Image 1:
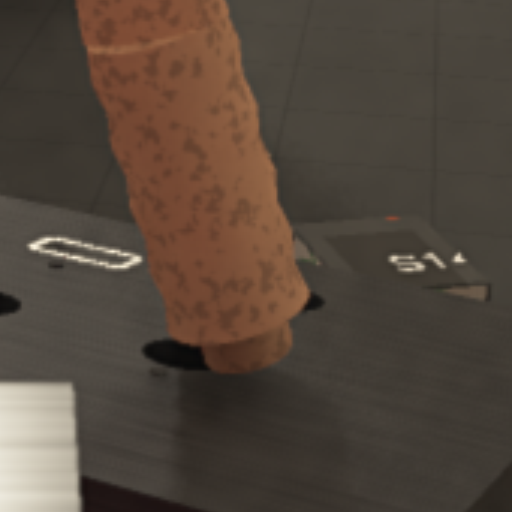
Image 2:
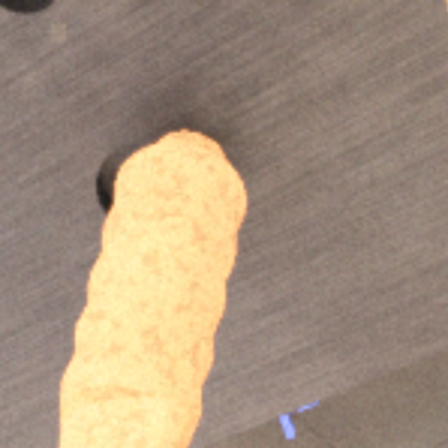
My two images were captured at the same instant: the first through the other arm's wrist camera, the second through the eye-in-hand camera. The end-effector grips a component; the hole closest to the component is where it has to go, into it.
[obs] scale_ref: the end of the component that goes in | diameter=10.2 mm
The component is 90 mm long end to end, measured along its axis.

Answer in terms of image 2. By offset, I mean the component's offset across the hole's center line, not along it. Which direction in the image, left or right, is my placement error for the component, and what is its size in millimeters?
Right, 6 mm

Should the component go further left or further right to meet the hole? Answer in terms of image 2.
left

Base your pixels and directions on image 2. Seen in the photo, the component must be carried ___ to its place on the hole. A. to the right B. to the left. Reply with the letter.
B

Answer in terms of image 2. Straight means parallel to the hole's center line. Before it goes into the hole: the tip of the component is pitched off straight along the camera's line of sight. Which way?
Toward the lens

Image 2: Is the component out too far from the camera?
No

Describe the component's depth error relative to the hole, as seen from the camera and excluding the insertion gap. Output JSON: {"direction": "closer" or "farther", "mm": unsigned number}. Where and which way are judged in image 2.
{"direction": "closer", "mm": 4}

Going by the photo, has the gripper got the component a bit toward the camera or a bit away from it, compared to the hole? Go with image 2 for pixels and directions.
A bit toward the camera, 4 mm.

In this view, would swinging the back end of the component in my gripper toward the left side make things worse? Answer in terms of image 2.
Yes

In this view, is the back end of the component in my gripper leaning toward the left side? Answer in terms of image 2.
Yes

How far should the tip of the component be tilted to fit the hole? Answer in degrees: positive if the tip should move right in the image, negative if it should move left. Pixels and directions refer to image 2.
-5°
